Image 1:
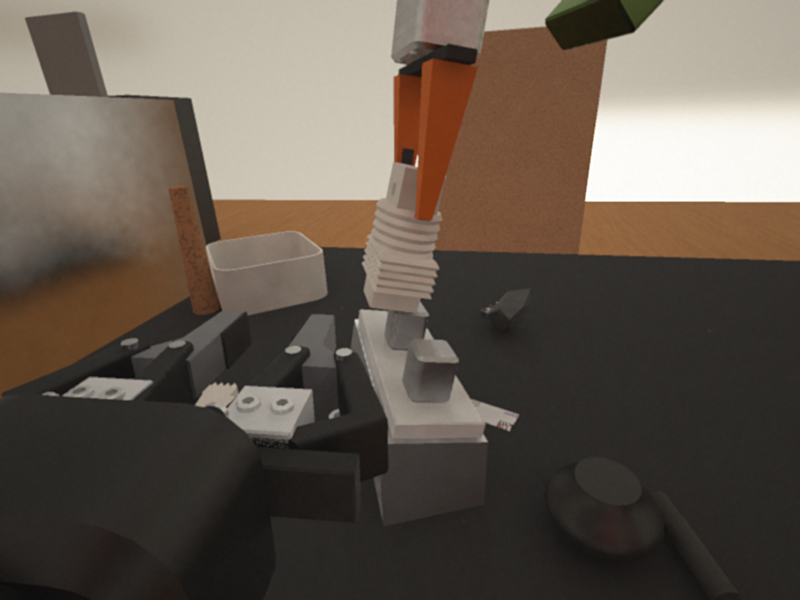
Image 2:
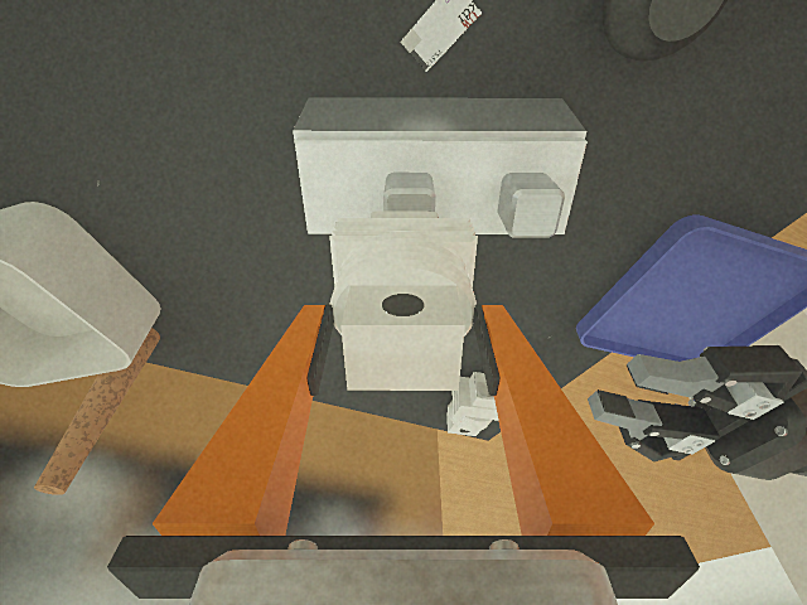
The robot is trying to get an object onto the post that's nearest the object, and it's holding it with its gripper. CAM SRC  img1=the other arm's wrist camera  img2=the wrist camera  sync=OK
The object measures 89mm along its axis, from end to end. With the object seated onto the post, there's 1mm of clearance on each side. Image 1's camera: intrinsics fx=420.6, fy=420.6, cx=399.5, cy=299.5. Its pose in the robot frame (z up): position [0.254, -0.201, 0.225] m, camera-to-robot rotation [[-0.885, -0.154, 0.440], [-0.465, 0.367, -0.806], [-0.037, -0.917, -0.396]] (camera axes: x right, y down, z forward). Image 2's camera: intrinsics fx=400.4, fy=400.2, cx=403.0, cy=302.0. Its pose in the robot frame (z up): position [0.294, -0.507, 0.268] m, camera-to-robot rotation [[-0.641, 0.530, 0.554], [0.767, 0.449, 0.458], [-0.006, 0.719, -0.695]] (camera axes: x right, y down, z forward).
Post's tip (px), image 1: (409, 305)
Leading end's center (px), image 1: (389, 301)
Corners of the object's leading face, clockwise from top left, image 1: (363, 289), (406, 295), (417, 313), (369, 307)
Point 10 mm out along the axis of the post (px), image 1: (411, 292)
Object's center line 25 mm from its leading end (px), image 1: (397, 266)
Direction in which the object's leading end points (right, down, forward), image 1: [-0.21, 0.92, 0.34]
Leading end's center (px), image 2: (403, 243)
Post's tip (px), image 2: (409, 215)
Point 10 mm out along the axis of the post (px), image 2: (409, 223)
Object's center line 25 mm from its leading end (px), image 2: (403, 265)
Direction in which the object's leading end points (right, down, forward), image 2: [0.00, -0.52, 0.85]
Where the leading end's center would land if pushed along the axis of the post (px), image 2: (403, 242)
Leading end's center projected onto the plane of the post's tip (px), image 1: (389, 302)
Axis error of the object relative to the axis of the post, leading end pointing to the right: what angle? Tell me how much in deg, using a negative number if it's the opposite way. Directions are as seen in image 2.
0
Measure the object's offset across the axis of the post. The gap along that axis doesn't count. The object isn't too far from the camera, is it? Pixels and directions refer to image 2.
Yes, it is.
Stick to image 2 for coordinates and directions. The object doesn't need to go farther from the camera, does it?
No, it doesn't.
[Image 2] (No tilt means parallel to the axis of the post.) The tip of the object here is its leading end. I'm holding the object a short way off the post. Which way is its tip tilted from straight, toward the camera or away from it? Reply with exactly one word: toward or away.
away
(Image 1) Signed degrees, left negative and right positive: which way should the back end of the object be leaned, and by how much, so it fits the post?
-3°
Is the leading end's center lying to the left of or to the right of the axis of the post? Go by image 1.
Left
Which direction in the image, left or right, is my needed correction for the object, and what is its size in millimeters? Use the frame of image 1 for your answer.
Right, 14 mm
